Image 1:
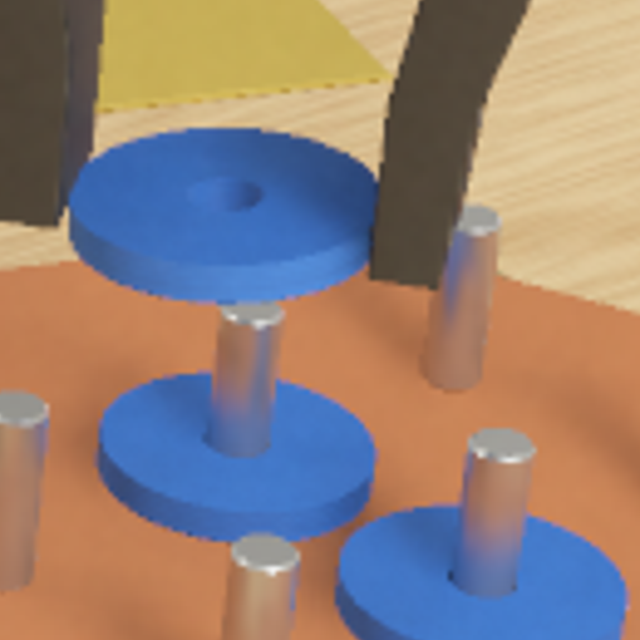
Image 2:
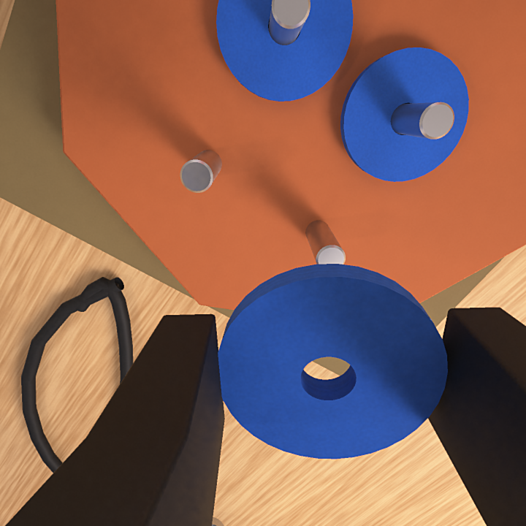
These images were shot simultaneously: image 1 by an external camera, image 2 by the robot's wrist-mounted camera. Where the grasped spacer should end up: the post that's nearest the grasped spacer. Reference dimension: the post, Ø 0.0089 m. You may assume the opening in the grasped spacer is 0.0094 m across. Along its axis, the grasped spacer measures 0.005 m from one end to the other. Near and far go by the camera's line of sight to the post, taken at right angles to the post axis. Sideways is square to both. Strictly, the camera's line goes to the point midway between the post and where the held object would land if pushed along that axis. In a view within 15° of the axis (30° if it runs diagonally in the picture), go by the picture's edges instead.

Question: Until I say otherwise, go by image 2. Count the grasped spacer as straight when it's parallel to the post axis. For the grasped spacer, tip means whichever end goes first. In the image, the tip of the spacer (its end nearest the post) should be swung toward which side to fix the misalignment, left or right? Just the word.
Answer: left

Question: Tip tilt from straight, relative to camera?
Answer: 2° away from the camera.

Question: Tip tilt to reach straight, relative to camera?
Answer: 2° toward the camera.

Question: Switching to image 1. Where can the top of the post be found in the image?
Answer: (265,550)

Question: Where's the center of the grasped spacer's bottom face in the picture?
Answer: (225,233)

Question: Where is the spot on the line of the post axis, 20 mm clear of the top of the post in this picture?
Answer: (281,413)

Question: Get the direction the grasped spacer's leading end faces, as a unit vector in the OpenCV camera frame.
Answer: [0.03, 0.89, 0.45]

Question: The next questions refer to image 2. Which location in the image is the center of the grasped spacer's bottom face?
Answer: (325,359)

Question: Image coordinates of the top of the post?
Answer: (331,259)

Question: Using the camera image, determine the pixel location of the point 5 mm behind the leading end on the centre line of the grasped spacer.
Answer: (328,378)

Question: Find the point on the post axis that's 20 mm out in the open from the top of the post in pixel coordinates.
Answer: (346,291)

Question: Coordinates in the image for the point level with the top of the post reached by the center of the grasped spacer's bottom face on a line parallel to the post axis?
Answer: (299,263)

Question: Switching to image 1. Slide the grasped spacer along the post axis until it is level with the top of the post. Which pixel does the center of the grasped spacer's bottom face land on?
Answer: (191,540)

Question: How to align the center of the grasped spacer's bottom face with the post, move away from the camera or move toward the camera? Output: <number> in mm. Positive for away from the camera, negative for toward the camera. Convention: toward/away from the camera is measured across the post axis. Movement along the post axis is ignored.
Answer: 0
